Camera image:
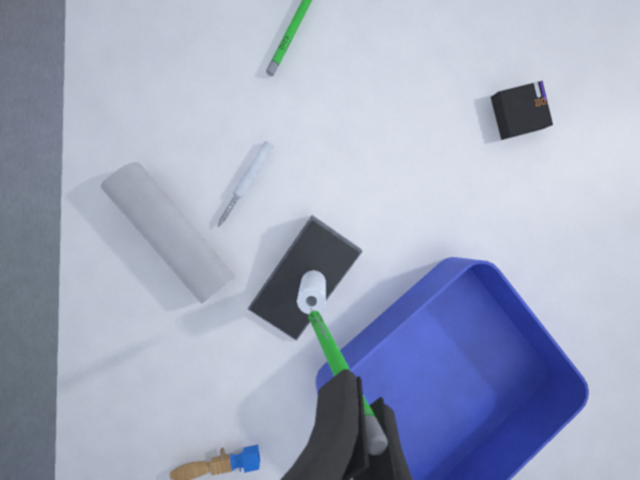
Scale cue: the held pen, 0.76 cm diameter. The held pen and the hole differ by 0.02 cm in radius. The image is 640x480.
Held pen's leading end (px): (310, 308)
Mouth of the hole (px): (311, 301)
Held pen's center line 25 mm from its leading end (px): (319, 327)
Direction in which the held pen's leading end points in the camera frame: [-0.23, -0.22, 0.95]
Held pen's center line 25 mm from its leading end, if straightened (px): (308, 325)
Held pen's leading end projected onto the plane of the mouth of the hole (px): (311, 301)
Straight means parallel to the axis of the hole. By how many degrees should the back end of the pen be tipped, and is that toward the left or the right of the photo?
14.6°, toward the left.
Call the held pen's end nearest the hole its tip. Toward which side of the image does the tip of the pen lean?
Left
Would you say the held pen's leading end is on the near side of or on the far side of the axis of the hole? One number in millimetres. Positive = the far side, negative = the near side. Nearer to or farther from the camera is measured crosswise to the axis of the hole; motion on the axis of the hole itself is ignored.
0.1
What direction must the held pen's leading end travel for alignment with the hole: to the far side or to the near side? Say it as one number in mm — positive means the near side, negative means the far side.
0.1
